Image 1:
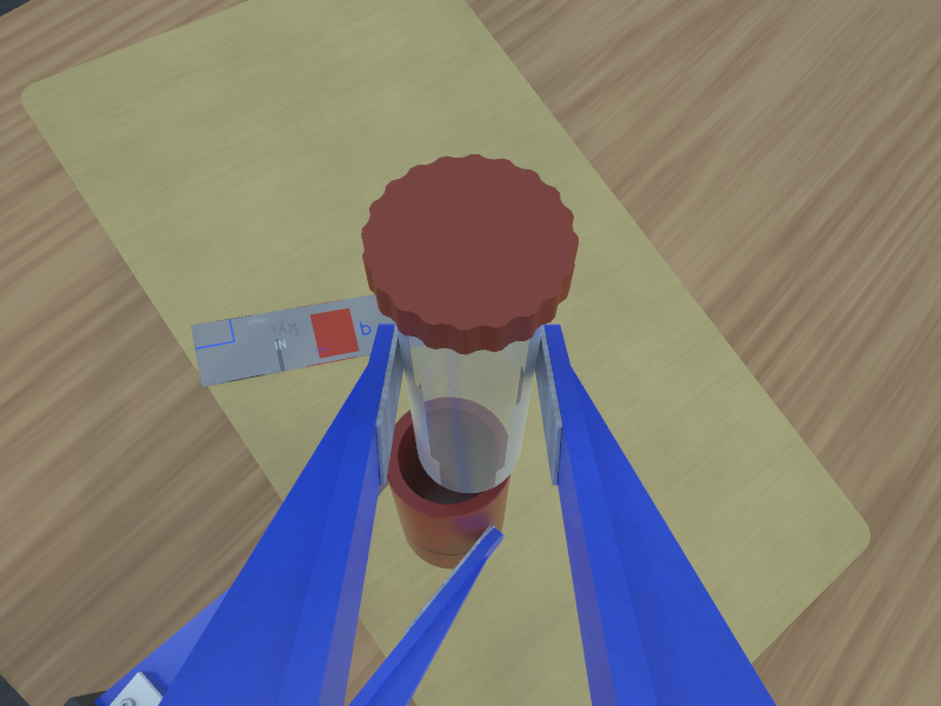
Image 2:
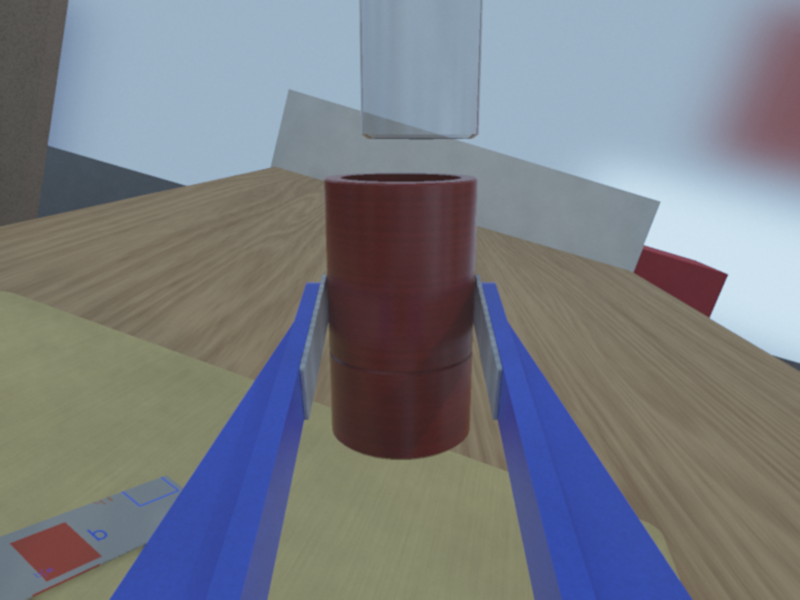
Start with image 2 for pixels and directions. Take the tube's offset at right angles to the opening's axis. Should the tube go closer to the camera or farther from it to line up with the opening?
Closer
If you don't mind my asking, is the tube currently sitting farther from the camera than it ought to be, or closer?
farther
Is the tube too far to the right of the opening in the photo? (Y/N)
Y
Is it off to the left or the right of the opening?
right
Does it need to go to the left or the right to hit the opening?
left
